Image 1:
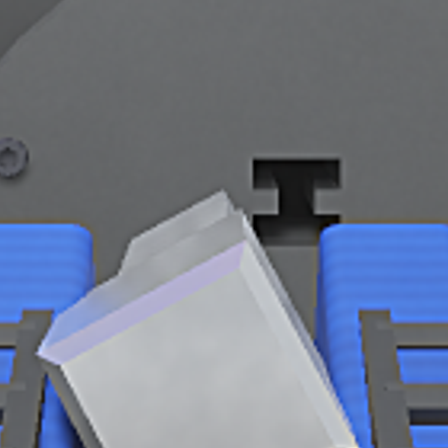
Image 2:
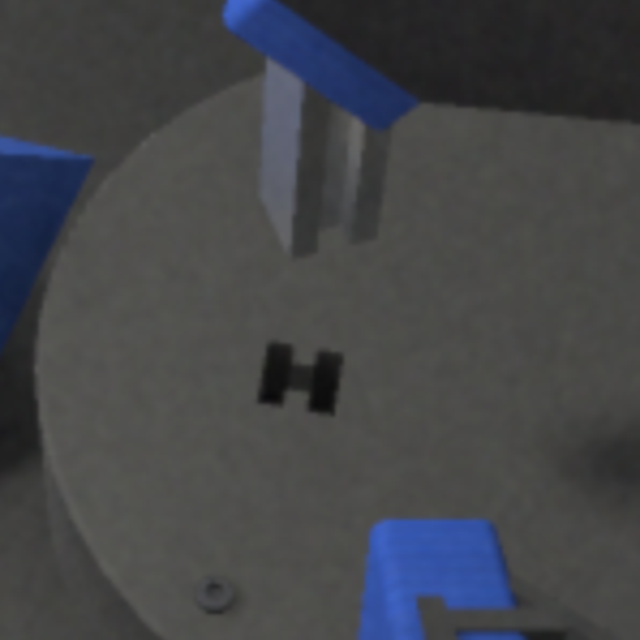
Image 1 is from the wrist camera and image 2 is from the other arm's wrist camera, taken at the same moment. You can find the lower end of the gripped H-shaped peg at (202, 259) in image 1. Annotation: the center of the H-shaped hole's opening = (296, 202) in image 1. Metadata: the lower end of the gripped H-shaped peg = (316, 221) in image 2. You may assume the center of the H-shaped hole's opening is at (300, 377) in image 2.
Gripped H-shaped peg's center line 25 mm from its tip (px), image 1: (201, 305)
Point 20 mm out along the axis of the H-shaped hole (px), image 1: (307, 226)
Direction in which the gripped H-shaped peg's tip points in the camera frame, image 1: [0.00, 0.05, 1.00]
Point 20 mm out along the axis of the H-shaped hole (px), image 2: (314, 277)
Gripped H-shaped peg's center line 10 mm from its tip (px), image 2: (323, 151)
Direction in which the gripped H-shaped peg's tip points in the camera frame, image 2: [0.03, 0.63, 0.77]
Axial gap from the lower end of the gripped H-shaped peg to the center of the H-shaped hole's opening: 41.5 mm
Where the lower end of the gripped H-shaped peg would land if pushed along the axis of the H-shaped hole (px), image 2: (287, 446)
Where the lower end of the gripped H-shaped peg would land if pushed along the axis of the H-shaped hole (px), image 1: (203, 202)
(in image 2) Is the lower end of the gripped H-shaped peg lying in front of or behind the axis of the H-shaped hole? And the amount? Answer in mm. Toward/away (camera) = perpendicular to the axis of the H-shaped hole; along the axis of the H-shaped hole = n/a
10.4 mm in front
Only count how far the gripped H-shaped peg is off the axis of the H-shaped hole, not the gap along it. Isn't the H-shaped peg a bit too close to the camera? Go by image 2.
Yes
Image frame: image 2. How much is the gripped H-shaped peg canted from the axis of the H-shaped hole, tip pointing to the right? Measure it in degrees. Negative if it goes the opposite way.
1
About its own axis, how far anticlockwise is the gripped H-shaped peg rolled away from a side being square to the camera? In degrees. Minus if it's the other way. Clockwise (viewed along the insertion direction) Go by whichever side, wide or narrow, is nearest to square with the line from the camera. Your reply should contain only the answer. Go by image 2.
24
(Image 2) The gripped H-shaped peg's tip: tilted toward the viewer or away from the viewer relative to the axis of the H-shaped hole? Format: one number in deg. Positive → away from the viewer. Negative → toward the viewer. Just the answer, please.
0
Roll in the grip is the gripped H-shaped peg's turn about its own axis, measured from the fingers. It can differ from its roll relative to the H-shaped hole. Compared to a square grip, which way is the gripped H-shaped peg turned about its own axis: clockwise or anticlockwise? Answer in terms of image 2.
Anticlockwise
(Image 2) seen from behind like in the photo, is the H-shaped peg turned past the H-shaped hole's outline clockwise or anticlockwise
anticlockwise
